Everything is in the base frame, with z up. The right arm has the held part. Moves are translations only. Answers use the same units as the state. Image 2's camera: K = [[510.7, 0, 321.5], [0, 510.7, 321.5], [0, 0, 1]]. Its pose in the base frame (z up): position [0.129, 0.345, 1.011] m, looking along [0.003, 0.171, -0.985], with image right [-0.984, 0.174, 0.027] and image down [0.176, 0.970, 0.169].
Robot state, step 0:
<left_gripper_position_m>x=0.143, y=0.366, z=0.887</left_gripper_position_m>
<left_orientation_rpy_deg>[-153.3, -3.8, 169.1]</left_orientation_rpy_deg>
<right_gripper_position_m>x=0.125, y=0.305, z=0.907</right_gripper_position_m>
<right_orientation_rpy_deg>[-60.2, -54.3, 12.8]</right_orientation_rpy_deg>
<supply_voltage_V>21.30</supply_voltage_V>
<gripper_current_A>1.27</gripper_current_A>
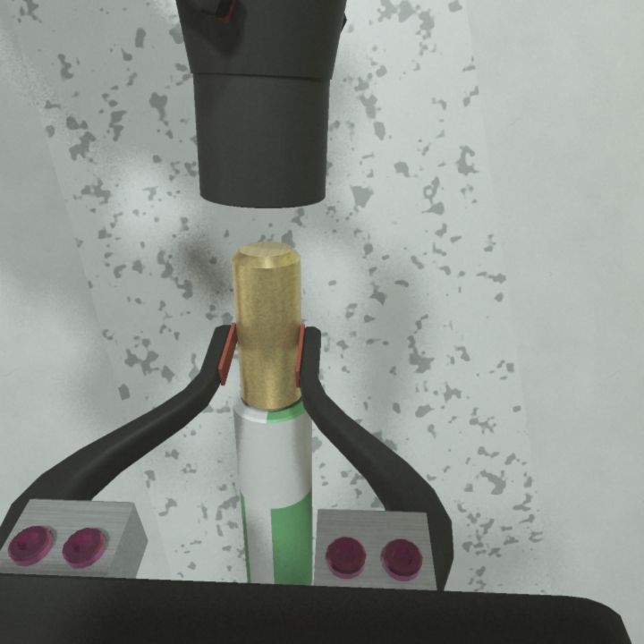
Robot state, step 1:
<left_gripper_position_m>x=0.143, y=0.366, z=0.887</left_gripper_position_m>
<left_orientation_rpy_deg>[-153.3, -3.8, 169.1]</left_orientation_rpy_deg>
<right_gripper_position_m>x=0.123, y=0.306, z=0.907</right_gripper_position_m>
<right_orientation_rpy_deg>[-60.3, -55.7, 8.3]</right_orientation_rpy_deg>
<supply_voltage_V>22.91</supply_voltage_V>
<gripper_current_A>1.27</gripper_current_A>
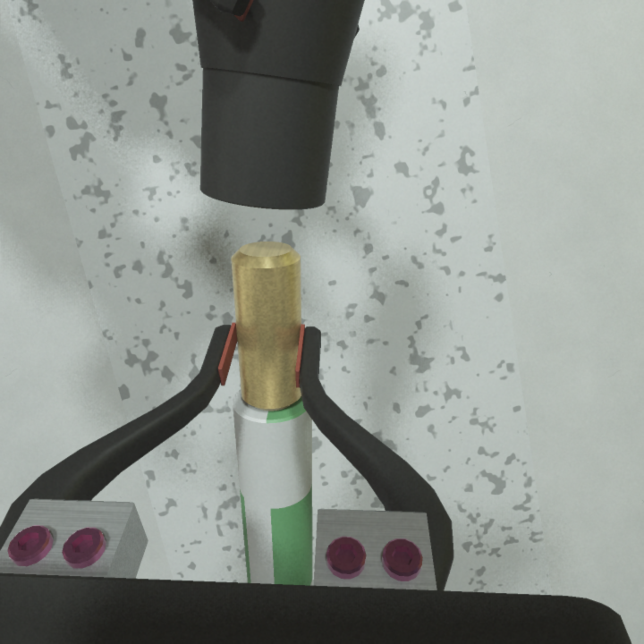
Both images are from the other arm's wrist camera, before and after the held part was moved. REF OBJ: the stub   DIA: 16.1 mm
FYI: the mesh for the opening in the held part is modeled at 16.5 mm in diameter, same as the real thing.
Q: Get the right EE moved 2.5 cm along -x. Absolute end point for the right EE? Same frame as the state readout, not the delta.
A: x=0.098, y=0.306, z=0.907
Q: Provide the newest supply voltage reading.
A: 22.91 V
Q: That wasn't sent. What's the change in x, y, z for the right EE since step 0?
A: x=-0.002, y=0.001, z=0.000
